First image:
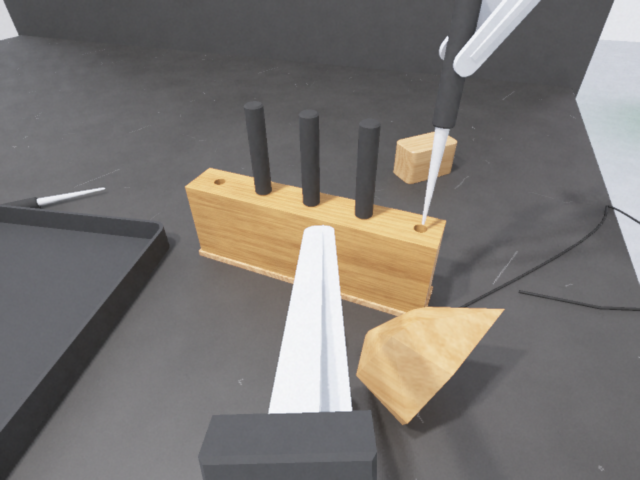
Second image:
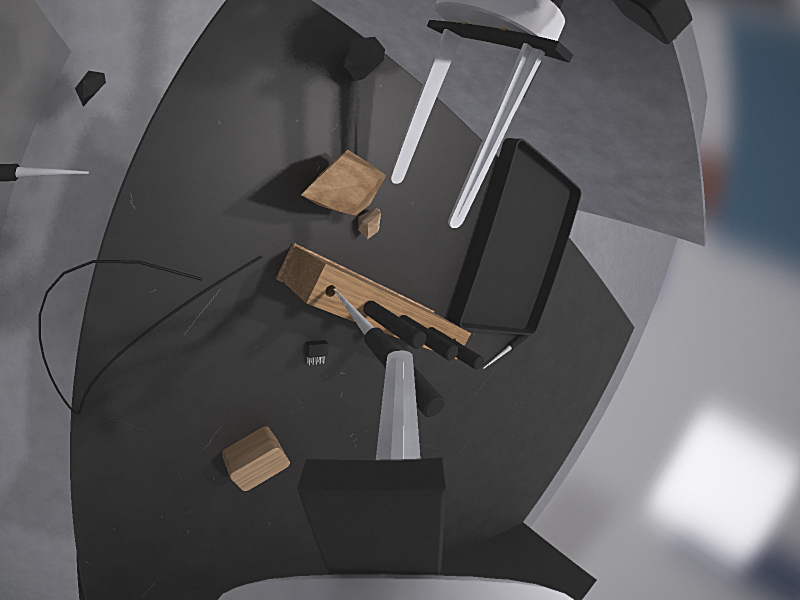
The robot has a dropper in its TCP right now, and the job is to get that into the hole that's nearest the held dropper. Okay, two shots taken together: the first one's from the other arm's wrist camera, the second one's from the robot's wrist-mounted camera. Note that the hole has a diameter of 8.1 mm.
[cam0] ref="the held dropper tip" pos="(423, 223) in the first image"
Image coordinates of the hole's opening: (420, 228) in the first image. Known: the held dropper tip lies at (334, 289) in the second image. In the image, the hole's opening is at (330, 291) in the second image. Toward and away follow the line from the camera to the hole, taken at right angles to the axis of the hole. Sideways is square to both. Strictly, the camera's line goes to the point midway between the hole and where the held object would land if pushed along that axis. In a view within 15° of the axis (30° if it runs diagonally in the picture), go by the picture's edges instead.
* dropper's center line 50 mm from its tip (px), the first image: (441, 136)
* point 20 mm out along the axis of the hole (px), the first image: (425, 199)
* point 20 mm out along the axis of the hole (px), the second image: (344, 301)
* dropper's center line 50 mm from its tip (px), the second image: (368, 330)
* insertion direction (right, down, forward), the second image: [-0.57, -0.35, 0.74]
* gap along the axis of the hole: 0.0054 m
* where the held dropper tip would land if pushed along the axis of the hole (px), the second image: (331, 286)
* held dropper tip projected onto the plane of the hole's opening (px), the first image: (421, 231)
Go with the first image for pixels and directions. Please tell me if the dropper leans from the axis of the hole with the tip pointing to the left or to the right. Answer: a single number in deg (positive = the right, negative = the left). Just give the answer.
-1
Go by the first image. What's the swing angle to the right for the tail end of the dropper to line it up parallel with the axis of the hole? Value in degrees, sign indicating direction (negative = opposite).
-1
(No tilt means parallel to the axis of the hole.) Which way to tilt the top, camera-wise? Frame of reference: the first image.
Toward the camera.
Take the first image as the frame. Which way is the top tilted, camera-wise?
Away from the camera.
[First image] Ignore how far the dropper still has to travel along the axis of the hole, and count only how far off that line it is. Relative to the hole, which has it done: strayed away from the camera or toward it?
toward
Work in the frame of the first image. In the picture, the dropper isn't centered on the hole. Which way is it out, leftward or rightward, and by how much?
Rightward, 1.0 mm
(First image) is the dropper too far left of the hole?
no
